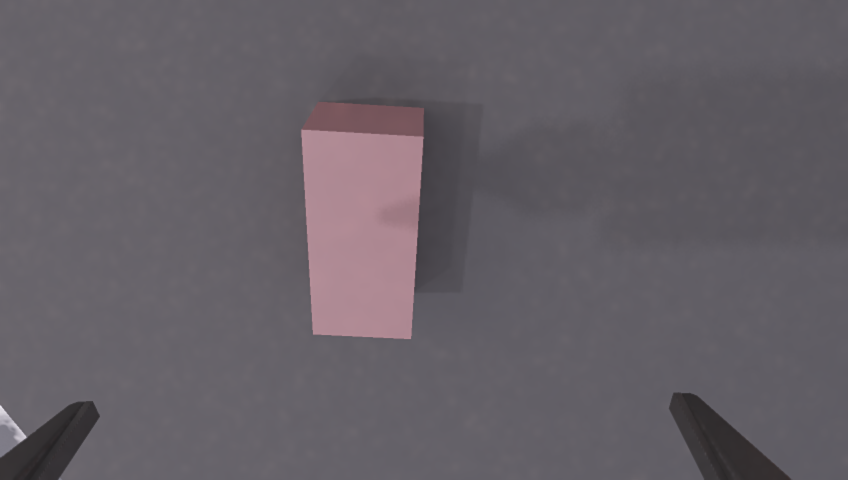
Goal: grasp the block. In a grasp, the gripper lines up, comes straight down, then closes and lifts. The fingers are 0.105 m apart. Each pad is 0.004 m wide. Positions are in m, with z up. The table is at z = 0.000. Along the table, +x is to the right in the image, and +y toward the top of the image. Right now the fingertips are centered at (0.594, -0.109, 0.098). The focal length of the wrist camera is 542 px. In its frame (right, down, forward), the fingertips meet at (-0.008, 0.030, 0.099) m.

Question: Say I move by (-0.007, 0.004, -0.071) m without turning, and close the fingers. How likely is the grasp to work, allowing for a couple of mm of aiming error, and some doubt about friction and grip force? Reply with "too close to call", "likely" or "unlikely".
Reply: too close to call

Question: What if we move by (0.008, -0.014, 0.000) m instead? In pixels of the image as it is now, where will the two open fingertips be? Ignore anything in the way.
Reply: (157, 457) and (693, 450)
